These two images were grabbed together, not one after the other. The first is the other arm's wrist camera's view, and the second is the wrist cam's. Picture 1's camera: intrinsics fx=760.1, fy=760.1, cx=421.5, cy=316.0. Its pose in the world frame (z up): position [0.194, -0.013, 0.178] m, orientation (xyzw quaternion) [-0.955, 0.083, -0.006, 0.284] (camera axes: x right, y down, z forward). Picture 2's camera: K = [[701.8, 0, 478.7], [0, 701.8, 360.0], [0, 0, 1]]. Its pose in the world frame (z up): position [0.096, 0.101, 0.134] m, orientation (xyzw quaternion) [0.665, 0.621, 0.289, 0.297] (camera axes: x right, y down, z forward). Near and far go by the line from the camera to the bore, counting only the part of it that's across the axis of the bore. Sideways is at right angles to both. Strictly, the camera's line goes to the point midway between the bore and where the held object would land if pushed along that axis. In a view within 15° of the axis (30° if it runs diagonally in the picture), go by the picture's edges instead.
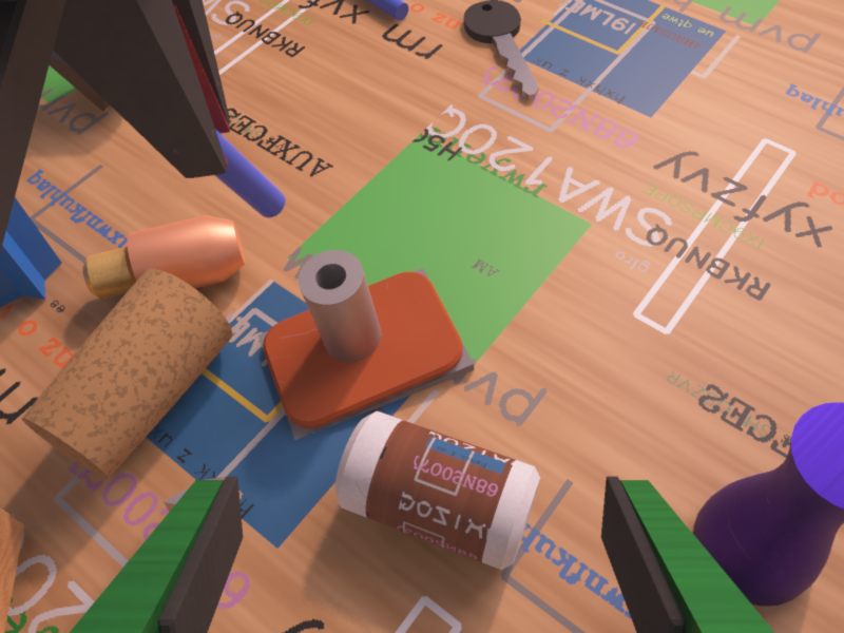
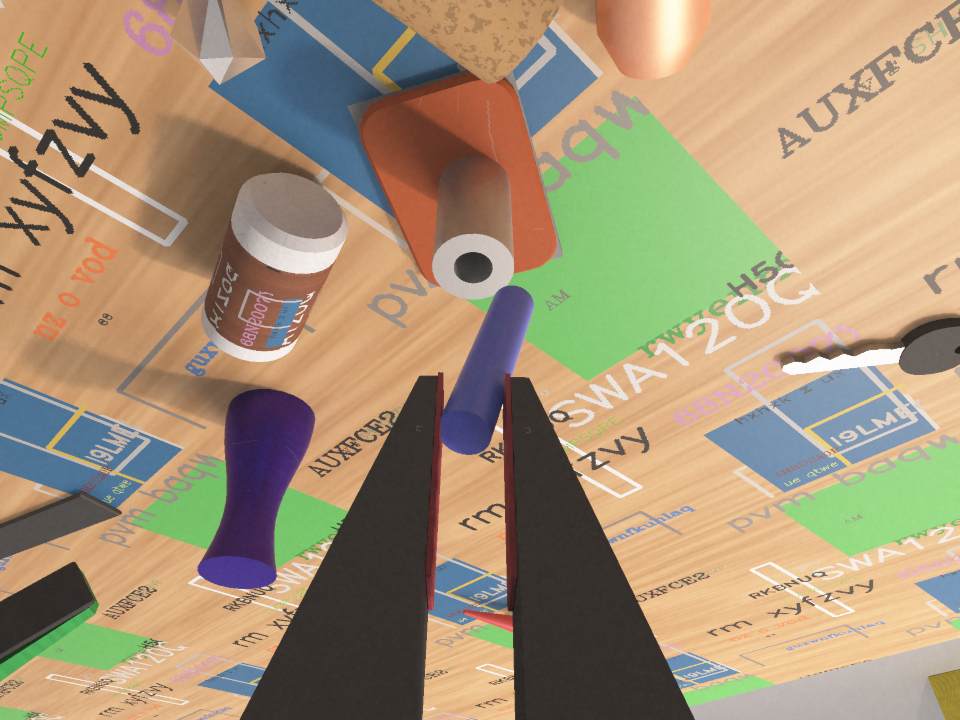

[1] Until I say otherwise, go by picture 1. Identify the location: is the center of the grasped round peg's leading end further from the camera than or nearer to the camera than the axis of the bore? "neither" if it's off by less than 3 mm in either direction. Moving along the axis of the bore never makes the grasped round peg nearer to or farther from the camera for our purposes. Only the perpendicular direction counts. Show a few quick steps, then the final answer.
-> Picture 1: leading end at [271, 203], bore at [330, 276]
Picture 2: leading end at [513, 304], bore at [473, 267]
Let g be the gap along the axis, d the offset away from picture 1's camera, and s the offset to the right in picture 1
s ≈ -6.5 mm
In picture 1 it looks 19.2 mm out along the axis: 0.6 g + 0.8 d + 0.02 s = 19.2
In picture 2 it looks 5.6 mm out along the axis: 0.61 g - 0.23 d + 0.76 s = 5.6
Solving: g = 20.6 mm, d = 8.7 mm
Answer: further
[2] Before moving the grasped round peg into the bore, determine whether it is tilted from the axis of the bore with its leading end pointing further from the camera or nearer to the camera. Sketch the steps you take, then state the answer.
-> Leading end at [271, 203]
10 mm back along its center line: [248, 183]
If it were straight, that would be at [258, 172]
The difference has a component of 5.0 px nearer to the camera
At about 3.51 px/mm, that's 5.0 / 3.51 = 1.4 mm
Its tail end leans asin(1.4 / 10) = 8° that way, so its leading end points further from the camera
Answer: further
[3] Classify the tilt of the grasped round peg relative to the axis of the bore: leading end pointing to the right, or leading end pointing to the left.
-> right
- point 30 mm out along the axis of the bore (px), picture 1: [300, 193]
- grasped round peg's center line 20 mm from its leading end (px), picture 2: [487, 370]
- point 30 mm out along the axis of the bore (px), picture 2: [471, 383]
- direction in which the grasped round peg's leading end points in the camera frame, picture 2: [0.21, -0.52, 0.83]
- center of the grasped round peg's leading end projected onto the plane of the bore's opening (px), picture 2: [510, 230]
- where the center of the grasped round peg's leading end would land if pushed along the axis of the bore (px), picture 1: [294, 258]
